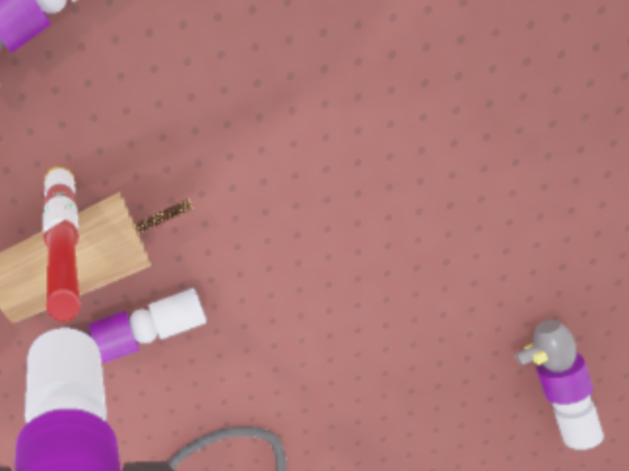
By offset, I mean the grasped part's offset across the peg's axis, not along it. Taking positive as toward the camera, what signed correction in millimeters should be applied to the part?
+4 mm

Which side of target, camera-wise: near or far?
Far.

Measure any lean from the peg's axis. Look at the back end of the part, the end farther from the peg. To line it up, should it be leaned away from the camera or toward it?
Toward it
